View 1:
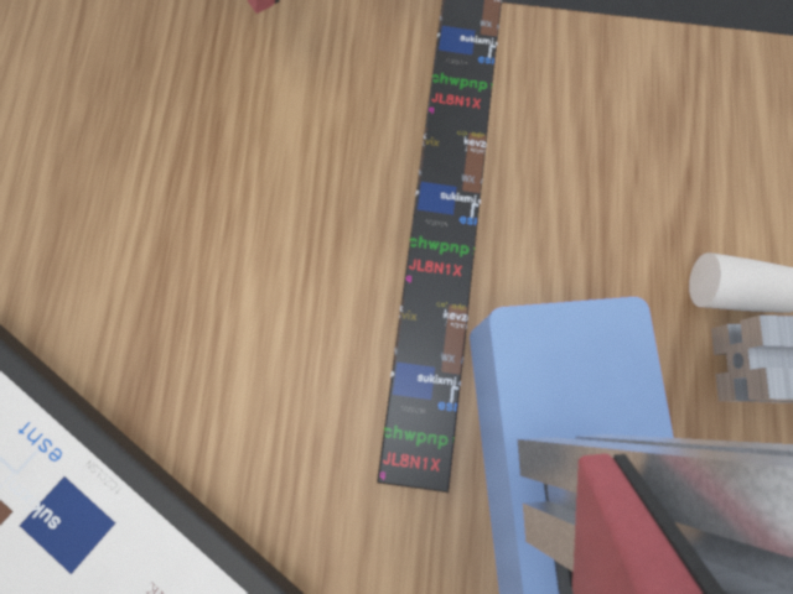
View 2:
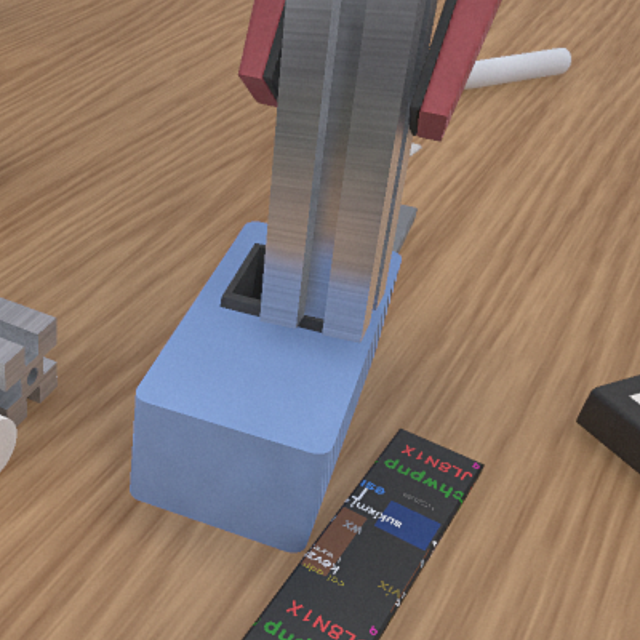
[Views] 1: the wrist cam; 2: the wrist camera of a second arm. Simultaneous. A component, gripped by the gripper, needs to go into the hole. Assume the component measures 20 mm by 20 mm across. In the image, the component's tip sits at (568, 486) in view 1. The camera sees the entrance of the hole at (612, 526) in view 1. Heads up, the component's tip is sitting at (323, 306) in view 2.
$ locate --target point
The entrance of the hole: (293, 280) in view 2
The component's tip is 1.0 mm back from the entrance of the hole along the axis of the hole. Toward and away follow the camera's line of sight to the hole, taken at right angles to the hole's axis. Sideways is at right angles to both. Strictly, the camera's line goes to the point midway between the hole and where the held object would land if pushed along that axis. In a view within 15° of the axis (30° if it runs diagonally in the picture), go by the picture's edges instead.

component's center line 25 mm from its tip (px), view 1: (632, 504)
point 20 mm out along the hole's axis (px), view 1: (661, 548)
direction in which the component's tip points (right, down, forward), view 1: [-0.12, 0.21, 0.97]
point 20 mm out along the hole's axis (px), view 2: (309, 195)
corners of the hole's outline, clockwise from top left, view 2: (260, 246), (352, 267), (330, 317), (231, 292)
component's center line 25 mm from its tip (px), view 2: (338, 193)
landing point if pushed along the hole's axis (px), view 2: (322, 310)
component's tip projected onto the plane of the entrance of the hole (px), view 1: (566, 486)

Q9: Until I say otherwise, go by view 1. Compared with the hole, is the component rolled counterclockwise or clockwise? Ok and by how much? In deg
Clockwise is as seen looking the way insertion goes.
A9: 3° clockwise

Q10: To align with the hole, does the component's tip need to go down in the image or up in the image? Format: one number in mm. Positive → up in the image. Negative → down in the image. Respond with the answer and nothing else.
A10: -4.2

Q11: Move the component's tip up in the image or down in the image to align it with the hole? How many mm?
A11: 4.2 mm down

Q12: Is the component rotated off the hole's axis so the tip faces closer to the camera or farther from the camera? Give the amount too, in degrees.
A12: 4° closer

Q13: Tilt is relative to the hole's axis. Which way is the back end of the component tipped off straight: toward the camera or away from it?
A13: The back end is tipped away from the camera.

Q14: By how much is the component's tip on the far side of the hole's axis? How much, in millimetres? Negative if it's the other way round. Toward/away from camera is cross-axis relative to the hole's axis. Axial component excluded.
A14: -11.3

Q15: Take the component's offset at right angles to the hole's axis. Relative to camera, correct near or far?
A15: Far

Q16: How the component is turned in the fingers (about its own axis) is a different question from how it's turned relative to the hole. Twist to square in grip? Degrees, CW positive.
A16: -3°

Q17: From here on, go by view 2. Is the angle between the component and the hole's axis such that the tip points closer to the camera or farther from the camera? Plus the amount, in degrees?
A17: 1° closer
